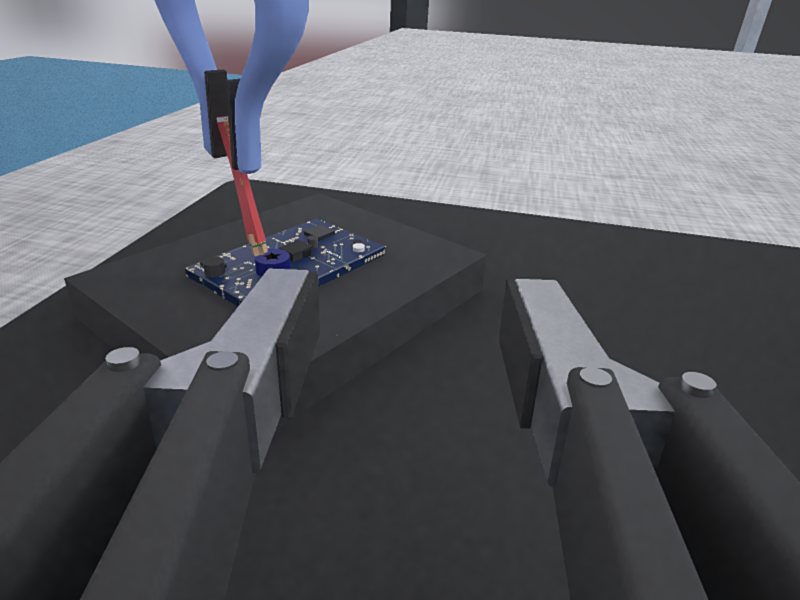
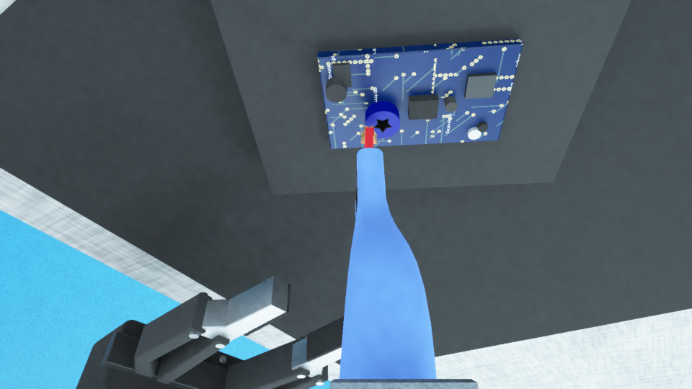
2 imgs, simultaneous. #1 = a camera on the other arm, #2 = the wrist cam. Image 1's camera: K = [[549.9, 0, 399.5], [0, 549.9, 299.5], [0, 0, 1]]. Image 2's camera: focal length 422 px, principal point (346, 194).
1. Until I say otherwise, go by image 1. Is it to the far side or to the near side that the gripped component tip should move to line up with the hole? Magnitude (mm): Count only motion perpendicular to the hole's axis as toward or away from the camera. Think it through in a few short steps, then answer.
Image 1: leading end at (260, 253), hole at (271, 256)
Image 2: leading end at (368, 130), hole at (382, 125)
Let g be the gap along the axis, d the offset away from image 1's camera, and s the offset to the right in image 1
s ≈ -4.3 mm
In image 1 it looks 1.2 mm out along the axis: 0.9 g + 0.45 d = 1.2
In image 2 it looks 1.7 mm out along the axis: 0.64 g - 0.6 d + 0.48 s = 1.7
Solving: g = 2.9 mm, d = -3.2 mm
=> Far side, 3.2 mm
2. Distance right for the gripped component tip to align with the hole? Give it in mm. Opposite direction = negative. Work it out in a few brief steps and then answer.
Leading end at (260, 253), hole at (271, 256)
Gap along the axis ≈ 3.0 mm
Pushed straight in, it lands at (260, 260)
Its miss has a component of 11.6 px left
Scale that way ≈ 2.68 px/mm
Offset = 11.6 / 2.68 = 4.3 mm
=> 4.3
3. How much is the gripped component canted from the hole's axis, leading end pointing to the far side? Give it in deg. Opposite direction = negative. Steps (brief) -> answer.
If it were straight, the gripped component would be seen about 64° from end-on
It's seen about 74° from end-on
Its rear end leans 74 - 64 = 10° to the far side, so its leading end points to the near side
=> -10
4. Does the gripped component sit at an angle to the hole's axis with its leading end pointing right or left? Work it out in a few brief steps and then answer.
Leading end at (260, 253)
30 mm back along its center line: (239, 174)
If it were straight, that would be at (252, 176)
The difference has a component of 12.7 px left
At about 2.94 px/mm, that's 12.7 / 2.94 = 4.3 mm
Its rear end leans asin(4.3 / 30) = 8° that way, so its leading end points right
=> Right
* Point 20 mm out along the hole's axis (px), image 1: (267, 207)
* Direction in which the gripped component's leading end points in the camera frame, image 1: [0.14, 0.91, 0.39]
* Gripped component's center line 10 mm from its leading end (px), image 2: (369, 143)
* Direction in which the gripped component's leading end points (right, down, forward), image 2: [0.04, -0.59, 0.81]
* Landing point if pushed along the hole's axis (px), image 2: (368, 125)
